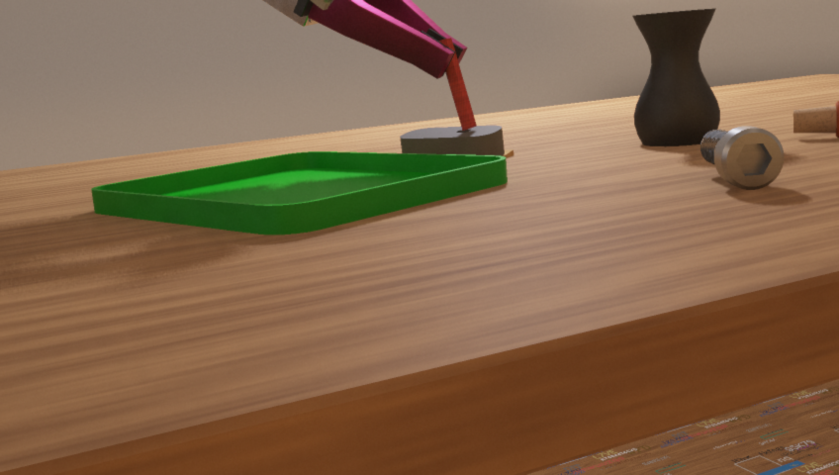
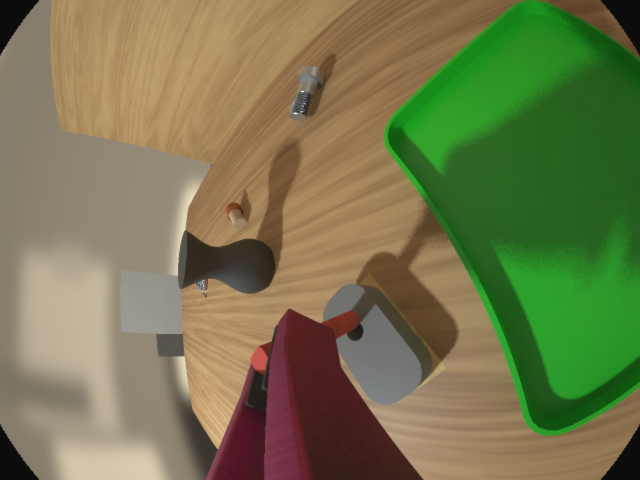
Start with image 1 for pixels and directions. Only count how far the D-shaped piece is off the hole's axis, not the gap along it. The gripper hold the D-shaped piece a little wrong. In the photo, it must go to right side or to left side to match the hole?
Left side
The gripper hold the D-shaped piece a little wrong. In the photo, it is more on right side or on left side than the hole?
Right side
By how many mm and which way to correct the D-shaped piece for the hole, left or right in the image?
3.4 mm left
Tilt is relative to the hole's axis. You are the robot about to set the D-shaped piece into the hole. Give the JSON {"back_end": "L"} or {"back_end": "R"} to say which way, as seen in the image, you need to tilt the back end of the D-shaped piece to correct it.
{"back_end": "R"}
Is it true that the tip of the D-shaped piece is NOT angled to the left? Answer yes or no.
yes
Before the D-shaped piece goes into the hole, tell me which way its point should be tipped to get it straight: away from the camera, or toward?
Away
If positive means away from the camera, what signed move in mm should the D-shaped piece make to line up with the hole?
+4.3 mm
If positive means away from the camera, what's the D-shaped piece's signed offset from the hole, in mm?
-4.3 mm
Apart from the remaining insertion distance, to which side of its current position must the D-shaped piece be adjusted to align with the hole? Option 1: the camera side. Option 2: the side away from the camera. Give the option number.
2
